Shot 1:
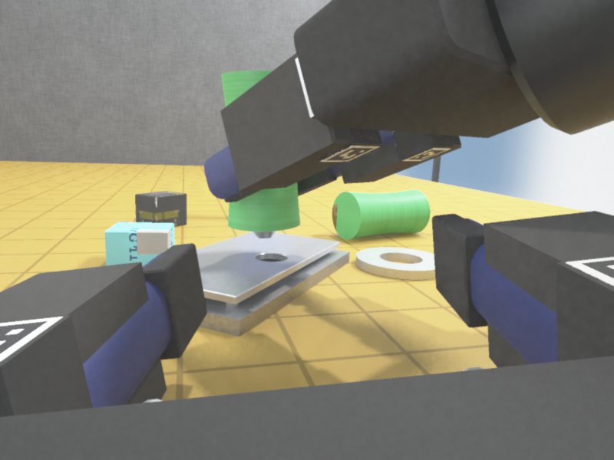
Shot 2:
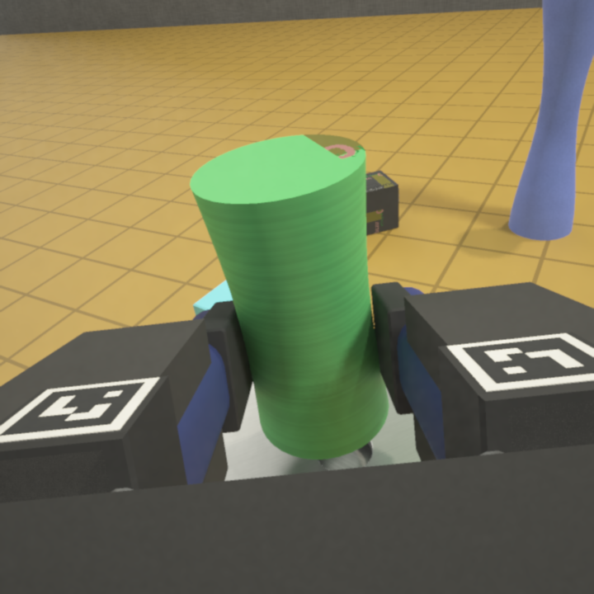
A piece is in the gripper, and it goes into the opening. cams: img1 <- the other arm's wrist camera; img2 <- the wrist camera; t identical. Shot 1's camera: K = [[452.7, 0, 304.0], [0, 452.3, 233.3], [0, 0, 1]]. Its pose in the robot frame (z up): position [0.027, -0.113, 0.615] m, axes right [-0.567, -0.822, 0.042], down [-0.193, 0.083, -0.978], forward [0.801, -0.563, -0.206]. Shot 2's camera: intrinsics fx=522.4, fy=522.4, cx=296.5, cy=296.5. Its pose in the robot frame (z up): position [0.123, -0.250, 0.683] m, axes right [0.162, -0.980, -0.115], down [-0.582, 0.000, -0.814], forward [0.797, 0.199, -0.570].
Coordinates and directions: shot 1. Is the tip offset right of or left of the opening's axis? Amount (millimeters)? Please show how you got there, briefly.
Tip at [264, 236], opening at [271, 257]
Gap along the axis ≈ 11.4 mm
Pushed straight in, it lands at [264, 258]
Its miss has a component of 7.3 px left
Scale that way ≈ 1.91 px/mm
Offset = 7.3 / 1.91 = 3.8 mm
=> left, 3.8 mm

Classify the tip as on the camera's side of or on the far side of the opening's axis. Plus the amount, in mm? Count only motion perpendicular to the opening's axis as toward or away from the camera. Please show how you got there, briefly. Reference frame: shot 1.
Shot 1: tip at [264, 236], opening at [271, 257]
Shot 2: tip at [326, 422], opening at [343, 448]
Let g be the gap along the axis, d the offset away from shot 1's camera, and s the offset to the right in shot 1
s ≈ -3.8 mm
In shot 1 it looks 10.5 mm out along the axis: 0.97 g + 0.26 d = 10.5
In shot 2 it looks -4.4 mm across the axis (right is positive): 0.65 d + 0.76 s = -4.4
Solving: g = 11.4 mm, d = -2.3 mm
=> camera's side, 2.3 mm

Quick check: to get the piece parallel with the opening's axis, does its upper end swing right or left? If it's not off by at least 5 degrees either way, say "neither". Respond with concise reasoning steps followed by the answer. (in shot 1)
Tip at [264, 236]
50 mm back along its center line: [262, 138]
If it were straight, that would be at [267, 138]
The difference has a component of 4.7 px left
At about 2.04 px/mm, that's 4.7 / 2.04 = 2.3 mm
Its upper end leans asin(2.3 / 50) = 3° that way, so its tip points right
=> neither

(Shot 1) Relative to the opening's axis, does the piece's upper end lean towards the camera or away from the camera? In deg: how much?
towards, 1 degree

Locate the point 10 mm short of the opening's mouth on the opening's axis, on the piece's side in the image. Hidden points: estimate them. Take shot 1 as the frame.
[272, 238]

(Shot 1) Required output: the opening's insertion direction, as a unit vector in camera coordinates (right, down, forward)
[-0.04, 0.98, 0.21]

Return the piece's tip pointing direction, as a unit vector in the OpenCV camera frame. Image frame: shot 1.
[0.00, 0.97, 0.23]

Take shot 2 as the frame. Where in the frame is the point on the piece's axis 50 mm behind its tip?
[299, 281]

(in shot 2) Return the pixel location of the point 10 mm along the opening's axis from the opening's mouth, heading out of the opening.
[341, 426]

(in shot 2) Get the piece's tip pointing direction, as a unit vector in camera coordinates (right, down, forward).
[0.16, 0.82, 0.55]

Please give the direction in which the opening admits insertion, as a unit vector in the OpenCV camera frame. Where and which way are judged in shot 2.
[0.12, 0.81, 0.57]

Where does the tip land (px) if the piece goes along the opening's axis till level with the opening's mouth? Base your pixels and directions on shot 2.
[329, 447]

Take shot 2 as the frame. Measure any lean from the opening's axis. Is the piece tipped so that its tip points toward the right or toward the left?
Its tip points toward the right.

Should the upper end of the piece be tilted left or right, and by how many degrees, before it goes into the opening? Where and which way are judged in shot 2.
Right, 3 degrees
